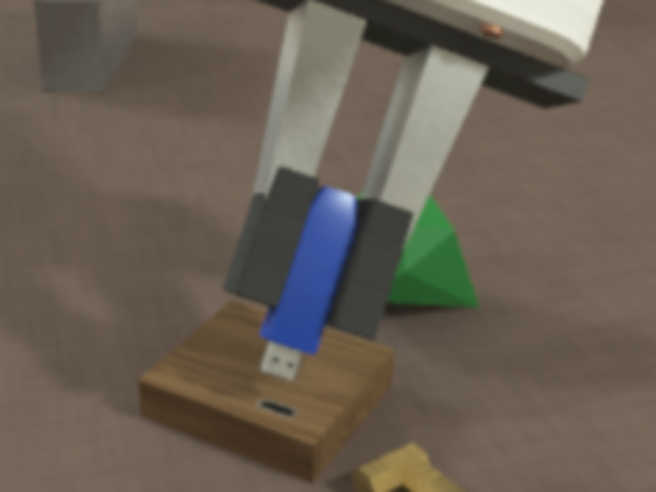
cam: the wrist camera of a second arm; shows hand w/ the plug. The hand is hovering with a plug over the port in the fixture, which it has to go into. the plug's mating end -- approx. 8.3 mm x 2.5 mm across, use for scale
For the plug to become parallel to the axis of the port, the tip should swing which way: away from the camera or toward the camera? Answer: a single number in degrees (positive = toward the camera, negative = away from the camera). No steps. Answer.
-31
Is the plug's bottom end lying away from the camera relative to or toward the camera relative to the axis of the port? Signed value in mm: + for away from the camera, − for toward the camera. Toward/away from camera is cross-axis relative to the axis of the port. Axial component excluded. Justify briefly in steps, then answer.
Tip at (277, 376), port at (277, 408)
Gap along the axis ≈ 8.3 mm
Pushed straight in, it lands at (276, 406)
Its miss has a component of 2.1 px away from the camera
Scale that way ≈ 2.69 px/mm
Offset = 2.1 / 2.69 = 0.8 mm
Answer: 0.8
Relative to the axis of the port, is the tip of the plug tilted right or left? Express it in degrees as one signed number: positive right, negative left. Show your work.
Tip at (277, 376)
30 mm back along its center line: (318, 247)
If it were straight, that would be at (278, 257)
The difference has a component of 41.8 px right
At about 4.63 px/mm, that's 41.8 / 4.63 = 9.0 mm
Its upper end leans asin(9.0 / 30) = 17° that way, so its tip points left
Answer: -17
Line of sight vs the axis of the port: 53 deg
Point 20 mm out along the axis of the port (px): (277, 333)
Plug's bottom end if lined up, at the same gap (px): (277, 378)
